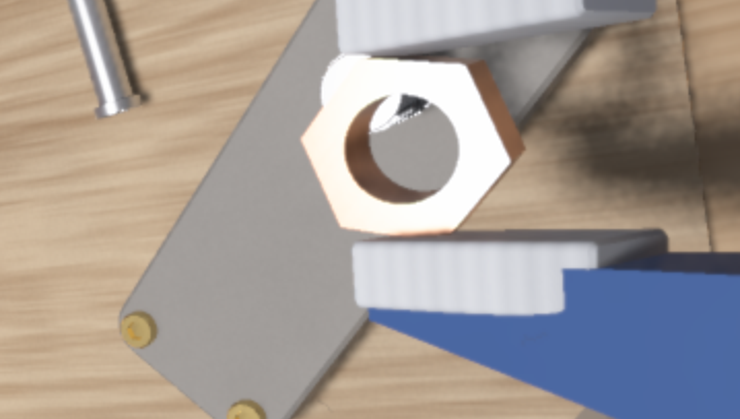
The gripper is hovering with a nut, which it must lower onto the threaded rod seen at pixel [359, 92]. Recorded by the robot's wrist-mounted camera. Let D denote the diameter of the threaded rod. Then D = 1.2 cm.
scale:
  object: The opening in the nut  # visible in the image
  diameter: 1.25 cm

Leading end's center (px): (423, 138)
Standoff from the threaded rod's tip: 22 mm
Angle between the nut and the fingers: 70°
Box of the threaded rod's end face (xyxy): [319, 51, 402, 133]
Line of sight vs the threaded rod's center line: 17°
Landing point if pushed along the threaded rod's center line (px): (465, 118)
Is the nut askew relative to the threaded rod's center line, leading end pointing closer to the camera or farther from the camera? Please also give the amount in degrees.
0°
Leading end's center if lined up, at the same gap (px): (306, 108)
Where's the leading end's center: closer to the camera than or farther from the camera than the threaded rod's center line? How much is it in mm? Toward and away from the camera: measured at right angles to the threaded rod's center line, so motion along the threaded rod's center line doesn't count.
Closer, 12 mm
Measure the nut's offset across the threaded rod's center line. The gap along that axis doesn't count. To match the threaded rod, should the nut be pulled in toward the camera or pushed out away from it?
Pushed out
